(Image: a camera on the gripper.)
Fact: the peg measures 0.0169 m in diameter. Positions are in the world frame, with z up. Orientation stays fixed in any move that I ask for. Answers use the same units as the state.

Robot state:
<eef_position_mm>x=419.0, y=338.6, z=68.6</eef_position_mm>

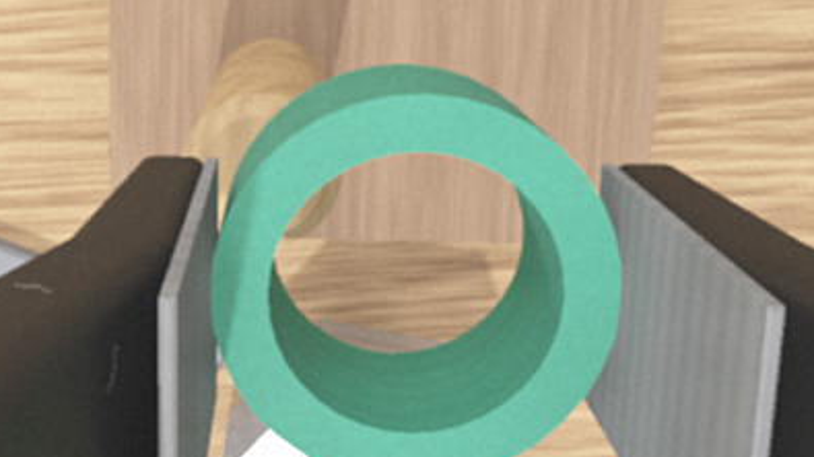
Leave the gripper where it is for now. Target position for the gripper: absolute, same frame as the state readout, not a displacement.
x=419.0, y=338.6, z=68.6
